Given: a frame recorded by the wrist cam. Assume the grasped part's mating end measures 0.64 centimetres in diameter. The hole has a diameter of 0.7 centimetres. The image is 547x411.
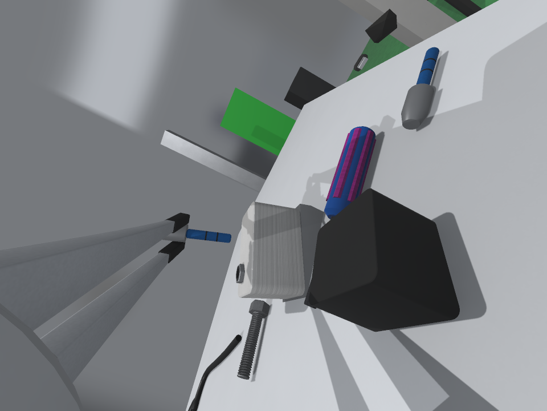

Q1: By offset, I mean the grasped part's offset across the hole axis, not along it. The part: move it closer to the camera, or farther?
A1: Farther
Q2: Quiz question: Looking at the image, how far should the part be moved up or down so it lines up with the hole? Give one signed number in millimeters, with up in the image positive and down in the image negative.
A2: -23.8 mm
